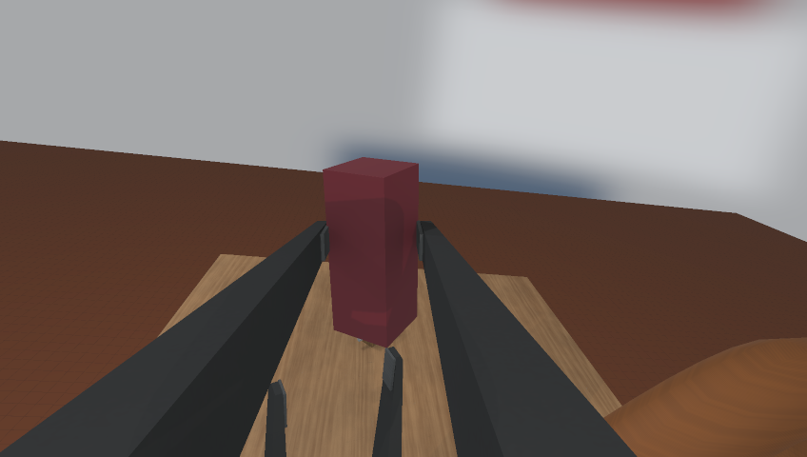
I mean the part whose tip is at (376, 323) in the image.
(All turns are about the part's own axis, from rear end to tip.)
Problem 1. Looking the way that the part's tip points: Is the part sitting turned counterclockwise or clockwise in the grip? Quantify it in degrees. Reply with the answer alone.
Clockwise, 30°

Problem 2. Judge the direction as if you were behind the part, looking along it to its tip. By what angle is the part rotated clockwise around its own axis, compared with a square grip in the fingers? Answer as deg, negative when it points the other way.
30

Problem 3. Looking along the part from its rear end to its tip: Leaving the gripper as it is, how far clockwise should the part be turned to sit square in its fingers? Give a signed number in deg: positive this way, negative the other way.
-30
